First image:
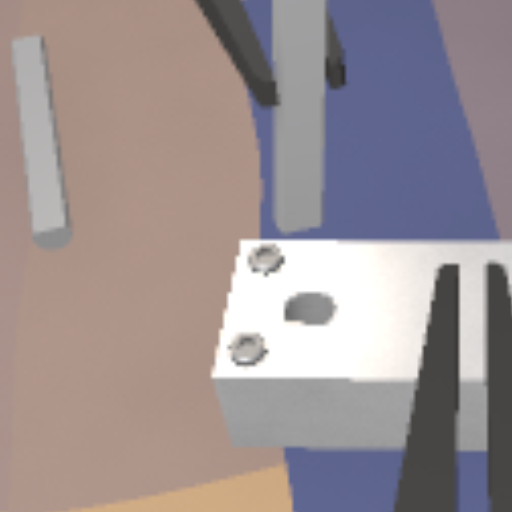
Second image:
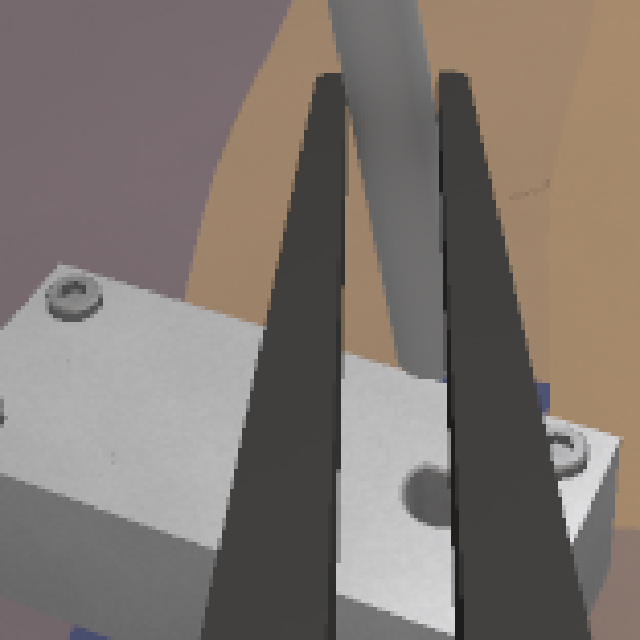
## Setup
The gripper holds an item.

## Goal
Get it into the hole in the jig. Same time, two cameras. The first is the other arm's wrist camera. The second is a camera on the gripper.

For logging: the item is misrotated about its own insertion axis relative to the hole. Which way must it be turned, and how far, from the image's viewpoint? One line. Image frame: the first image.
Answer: clockwise 24 degrees

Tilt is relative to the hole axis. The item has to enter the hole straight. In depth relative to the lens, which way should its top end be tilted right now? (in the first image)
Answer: Toward the lens

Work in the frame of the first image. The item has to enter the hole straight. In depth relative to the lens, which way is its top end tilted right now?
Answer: Away from the lens

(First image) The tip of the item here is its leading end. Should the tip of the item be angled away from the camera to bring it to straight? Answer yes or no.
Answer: yes

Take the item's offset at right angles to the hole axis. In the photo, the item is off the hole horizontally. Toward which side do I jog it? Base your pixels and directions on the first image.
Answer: The left side

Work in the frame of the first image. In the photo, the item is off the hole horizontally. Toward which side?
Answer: The right side

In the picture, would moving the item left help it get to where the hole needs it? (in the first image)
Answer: Yes

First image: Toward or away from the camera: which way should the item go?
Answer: Toward the camera

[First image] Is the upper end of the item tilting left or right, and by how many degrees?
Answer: Right, 8 degrees

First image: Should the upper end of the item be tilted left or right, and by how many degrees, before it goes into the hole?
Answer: Left, 8 degrees

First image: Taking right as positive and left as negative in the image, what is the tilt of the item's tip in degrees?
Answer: -8°
